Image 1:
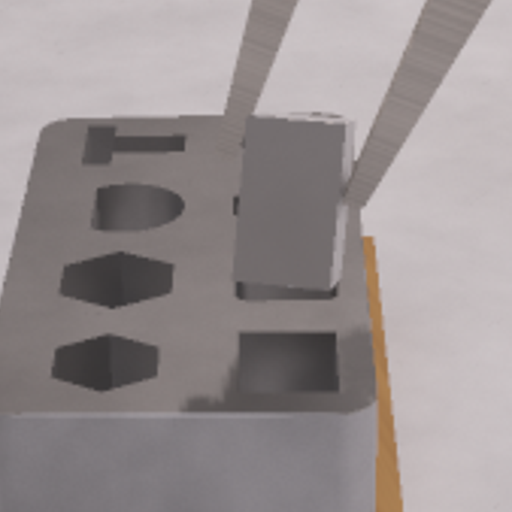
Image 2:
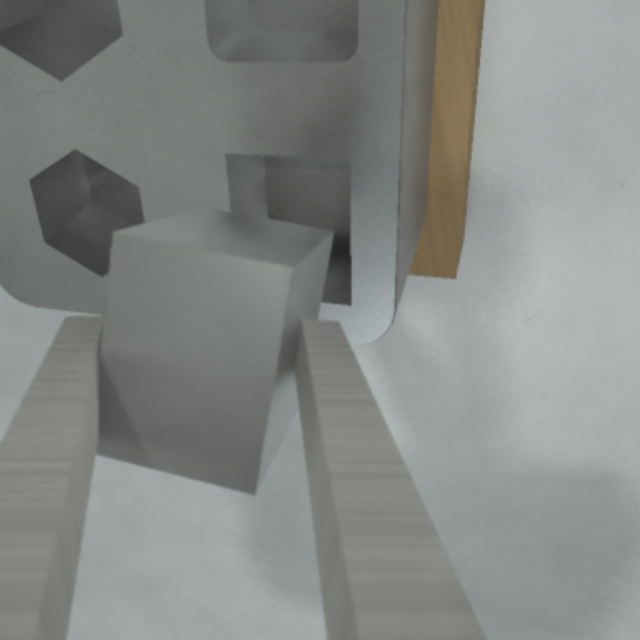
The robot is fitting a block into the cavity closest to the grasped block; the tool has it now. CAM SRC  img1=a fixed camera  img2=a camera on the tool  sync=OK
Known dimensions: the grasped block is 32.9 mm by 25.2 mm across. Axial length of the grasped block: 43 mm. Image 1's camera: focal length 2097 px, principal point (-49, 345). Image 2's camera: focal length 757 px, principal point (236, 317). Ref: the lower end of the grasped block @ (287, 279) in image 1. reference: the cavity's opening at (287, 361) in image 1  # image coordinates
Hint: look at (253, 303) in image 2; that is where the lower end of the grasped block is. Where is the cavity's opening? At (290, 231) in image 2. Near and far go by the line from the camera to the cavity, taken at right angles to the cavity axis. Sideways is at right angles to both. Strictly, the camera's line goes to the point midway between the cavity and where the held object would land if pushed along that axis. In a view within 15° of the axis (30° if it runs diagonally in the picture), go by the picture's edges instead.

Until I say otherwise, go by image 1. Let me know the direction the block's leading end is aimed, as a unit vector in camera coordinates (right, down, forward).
[-0.07, 0.99, 0.15]
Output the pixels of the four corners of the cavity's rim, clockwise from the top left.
(238, 331), (335, 331), (339, 392), (237, 392)
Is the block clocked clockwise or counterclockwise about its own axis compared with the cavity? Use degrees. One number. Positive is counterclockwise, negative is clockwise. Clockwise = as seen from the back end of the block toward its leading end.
-8
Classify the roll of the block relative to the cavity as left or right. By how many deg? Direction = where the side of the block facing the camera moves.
Left, 8°
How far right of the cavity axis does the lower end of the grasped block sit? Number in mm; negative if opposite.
0.0
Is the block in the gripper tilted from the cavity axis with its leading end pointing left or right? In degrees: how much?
Left, 5°
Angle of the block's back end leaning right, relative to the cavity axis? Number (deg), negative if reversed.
5
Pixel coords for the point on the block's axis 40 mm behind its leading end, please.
(301, 128)
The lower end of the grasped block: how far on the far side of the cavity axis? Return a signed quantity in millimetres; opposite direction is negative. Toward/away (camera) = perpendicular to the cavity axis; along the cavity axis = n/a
-2.5
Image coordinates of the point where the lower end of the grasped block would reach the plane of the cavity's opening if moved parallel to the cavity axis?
(287, 365)
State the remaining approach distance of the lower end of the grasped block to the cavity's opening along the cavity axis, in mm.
25.8 mm
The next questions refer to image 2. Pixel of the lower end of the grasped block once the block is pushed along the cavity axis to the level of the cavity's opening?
(290, 242)
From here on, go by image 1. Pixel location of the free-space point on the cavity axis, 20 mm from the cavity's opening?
(287, 295)
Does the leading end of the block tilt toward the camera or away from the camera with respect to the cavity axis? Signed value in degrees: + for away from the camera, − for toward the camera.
-20
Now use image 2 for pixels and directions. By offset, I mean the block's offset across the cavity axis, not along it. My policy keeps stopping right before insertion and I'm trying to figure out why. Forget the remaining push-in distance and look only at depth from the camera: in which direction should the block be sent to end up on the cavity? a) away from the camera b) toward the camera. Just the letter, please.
b
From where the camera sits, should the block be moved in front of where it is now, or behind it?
in front
